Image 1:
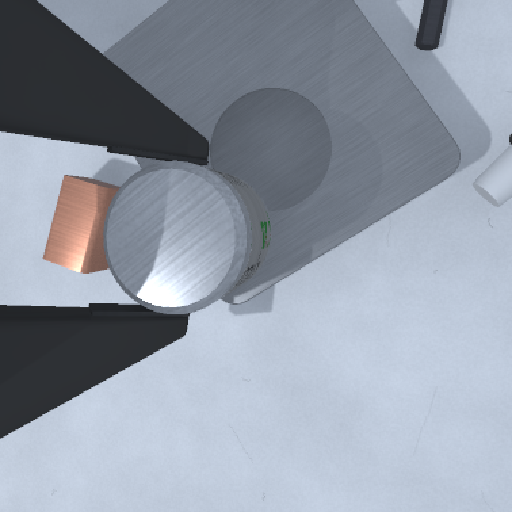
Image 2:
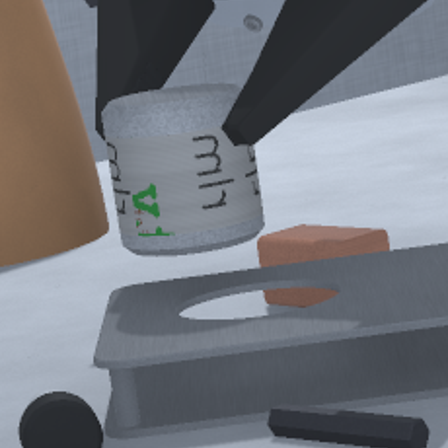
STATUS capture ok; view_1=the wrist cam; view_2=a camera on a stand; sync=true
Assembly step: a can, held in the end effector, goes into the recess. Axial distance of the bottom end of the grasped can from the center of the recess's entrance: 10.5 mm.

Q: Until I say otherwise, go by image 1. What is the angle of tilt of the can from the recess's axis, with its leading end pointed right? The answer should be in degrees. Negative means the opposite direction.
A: 0

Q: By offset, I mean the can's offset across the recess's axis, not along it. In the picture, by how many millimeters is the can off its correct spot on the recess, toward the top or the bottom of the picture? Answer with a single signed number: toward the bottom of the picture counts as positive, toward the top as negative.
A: +24.8 mm

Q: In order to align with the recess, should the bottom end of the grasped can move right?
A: Yes
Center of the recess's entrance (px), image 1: [268, 149]
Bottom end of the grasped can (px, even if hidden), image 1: [215, 231]
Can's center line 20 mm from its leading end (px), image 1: [192, 234]
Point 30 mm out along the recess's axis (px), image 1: [246, 133]
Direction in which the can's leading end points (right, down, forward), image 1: [0.24, 0.02, 0.97]
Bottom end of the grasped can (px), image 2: [194, 242]
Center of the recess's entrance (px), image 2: [258, 299]
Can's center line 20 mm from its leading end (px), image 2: [182, 158]
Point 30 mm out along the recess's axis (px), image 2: [239, 168]
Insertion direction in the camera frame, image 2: [0.12, 0.95, 0.30]
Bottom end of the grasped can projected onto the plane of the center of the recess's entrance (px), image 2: [201, 285]
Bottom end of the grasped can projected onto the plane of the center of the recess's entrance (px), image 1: [225, 229]

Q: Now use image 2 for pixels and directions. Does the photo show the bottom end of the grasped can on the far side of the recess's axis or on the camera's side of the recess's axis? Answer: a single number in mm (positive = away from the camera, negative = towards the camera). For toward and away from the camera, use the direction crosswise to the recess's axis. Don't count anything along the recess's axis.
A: +25.4

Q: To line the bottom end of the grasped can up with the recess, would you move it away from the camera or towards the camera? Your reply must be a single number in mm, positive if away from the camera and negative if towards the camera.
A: -25.4
